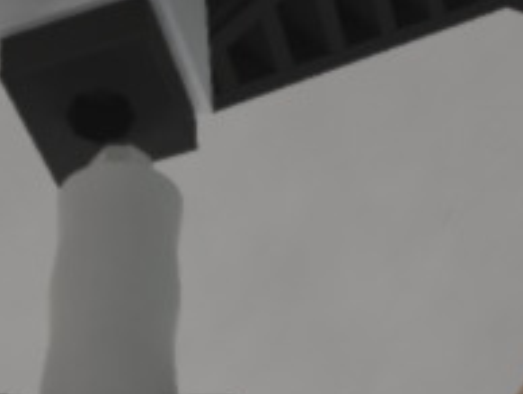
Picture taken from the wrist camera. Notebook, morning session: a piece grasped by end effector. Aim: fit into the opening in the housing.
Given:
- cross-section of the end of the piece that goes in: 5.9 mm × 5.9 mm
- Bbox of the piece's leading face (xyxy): [91, 143, 153, 189]
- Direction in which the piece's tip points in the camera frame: [0.03, -0.86, 0.51]

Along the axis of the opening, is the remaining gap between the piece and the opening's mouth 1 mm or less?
No
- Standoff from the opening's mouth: 6.6 mm
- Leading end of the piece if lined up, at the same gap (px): [100, 162]
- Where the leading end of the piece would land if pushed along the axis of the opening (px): [121, 122]

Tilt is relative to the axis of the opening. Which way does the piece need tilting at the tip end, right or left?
Left

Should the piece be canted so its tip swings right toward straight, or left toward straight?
Left

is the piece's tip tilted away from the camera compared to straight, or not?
no

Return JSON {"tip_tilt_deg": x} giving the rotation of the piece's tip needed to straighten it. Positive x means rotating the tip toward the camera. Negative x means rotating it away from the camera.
{"tip_tilt_deg": -2}

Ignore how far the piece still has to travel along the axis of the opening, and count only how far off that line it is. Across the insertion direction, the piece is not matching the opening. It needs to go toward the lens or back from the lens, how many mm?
Toward the lens, 0.7 mm.
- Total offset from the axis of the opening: 2.2 mm
